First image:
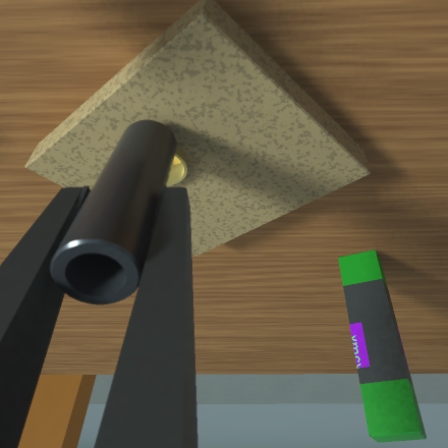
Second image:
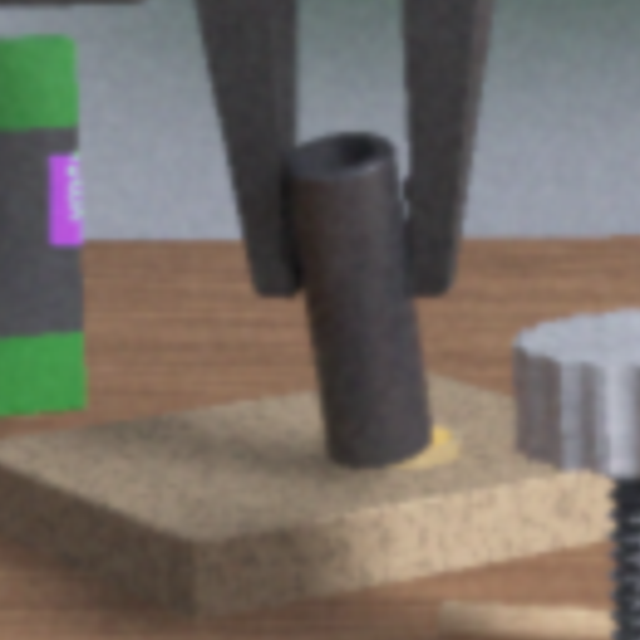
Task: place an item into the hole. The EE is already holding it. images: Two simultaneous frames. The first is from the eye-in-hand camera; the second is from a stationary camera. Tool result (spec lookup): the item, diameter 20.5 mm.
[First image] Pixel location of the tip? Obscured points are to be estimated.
(149, 144)

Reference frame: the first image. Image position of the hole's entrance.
(157, 167)

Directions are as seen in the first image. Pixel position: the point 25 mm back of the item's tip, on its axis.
(133, 183)

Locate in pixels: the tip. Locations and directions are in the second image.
(380, 442)

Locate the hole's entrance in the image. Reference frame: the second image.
(398, 438)

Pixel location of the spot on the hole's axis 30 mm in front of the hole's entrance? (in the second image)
(395, 286)

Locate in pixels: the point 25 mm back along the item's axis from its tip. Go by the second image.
(363, 324)

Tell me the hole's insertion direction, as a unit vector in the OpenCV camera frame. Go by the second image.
[0.02, 1.00, 0.05]

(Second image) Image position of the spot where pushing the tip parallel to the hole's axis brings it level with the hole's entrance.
(380, 458)

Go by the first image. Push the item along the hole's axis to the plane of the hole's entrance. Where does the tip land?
(150, 138)

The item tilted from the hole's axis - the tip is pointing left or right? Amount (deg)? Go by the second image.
6° right

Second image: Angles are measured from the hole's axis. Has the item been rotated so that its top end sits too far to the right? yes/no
no

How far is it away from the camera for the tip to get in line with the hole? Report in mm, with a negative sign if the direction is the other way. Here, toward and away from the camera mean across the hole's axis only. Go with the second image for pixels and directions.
17

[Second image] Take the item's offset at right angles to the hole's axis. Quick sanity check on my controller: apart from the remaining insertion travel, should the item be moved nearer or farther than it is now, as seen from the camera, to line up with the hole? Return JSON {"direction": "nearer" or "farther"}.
{"direction": "farther"}

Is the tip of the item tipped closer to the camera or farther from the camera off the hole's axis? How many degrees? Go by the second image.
16° farther

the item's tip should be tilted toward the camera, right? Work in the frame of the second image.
yes

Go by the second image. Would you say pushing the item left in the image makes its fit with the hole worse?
Yes

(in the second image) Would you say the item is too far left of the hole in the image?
Yes

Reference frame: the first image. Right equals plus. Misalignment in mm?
-6 mm

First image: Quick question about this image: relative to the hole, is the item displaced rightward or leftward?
It's displaced leftward.
